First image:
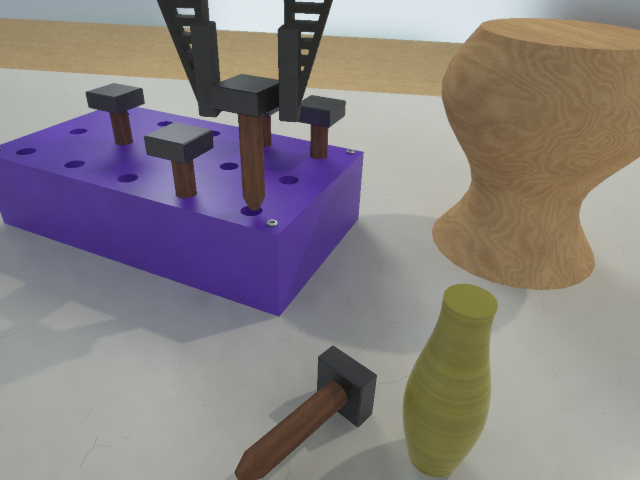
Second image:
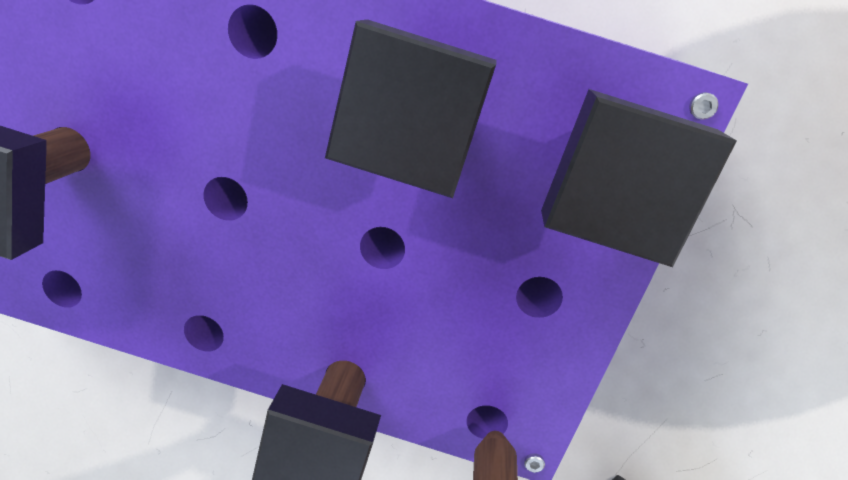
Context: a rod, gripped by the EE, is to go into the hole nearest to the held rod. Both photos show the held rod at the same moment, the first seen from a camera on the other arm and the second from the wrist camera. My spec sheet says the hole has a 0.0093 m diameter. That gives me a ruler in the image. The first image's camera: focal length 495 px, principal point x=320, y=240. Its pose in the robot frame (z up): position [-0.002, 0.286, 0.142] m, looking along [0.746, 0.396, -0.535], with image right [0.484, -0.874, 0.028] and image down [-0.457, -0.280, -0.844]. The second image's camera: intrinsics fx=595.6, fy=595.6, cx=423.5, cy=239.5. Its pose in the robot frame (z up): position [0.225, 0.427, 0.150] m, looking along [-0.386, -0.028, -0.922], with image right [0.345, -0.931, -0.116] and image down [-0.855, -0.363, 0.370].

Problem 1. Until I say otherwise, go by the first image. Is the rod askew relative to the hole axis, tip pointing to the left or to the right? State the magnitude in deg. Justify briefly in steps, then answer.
Tip at x=254, y=207
50 mm back along its center line: x=248, y=84
If it were straight, that would be at x=248, y=84
The difference has a component of 0.0 px to the left
At about 2.84 px/mm, that's 0.0 / 2.84 = 0.0 mm
Its rear end leans asin(0.0 / 50) = 0° that way
Final answer: 0°

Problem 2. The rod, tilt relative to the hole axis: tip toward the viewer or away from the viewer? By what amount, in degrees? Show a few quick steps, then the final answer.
Tip at x=254, y=207
50 mm back along its center line: x=248, y=84
If it were straight, that would be at x=248, y=84
The difference has a component of 0.0 px toward the viewer
At about 0.77 px/mm, that's 0.0 / 0.77 = 0.0 mm
Its rear end leans asin(0.0 / 50) = 0° that way
Final answer: 0°

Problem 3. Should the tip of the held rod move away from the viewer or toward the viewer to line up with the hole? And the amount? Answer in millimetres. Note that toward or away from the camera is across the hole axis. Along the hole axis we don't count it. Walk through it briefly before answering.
The first image: tip at x=254, y=207, hole at x=251, y=210
The second image: tip at x=495, y=438, hole at x=487, y=422
Let g be the gap along the axis, d the offset away from the first image's camera, and s the offset to the right in the first image
s ≈ 1.3 mm
In the first image it looks 1.1 mm out along the axis: 0.88 g + 0.48 d = 1.1
In the second image it looks 3.2 mm out along the axis: 0.62 g - 0.75 d - 0.21 s = 3.2
Solving: g = 2.6 mm, d = -2.5 mm
Final answer: 2.5 mm away

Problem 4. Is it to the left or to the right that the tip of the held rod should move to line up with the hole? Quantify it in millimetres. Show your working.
Tip at x=254, y=207, hole at x=251, y=210
Gap along the axis ≈ 2.6 mm
Pushed straight in, it lands at x=254, y=213
Its miss has a component of 3.2 px to the right
Scale that way ≈ 2.44 px/mm
Offset = 3.2 / 2.44 = 1.3 mm
Final answer: 1.3 mm left
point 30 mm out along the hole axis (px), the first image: x=247, y=142
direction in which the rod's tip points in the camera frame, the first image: [-0.03, 0.84, 0.54]
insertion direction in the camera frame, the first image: [-0.03, 0.84, 0.54]
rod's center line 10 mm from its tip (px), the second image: x=495, y=471
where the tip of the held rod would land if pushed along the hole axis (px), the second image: x=495, y=430

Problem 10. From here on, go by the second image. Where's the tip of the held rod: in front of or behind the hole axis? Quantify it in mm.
2.1 mm behind
